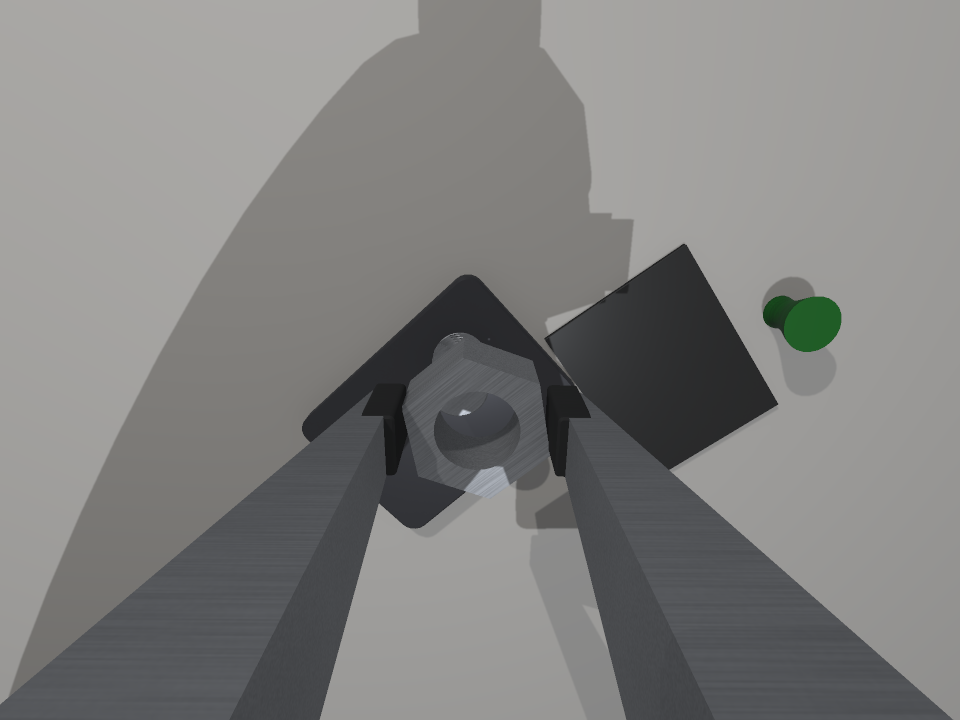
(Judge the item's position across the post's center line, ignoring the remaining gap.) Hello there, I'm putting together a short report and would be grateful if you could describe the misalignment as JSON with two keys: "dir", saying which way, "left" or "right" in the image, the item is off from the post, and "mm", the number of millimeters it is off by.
{"dir": "right", "mm": 6}
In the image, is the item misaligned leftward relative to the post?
No
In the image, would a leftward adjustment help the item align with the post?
Yes
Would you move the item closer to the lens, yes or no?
No
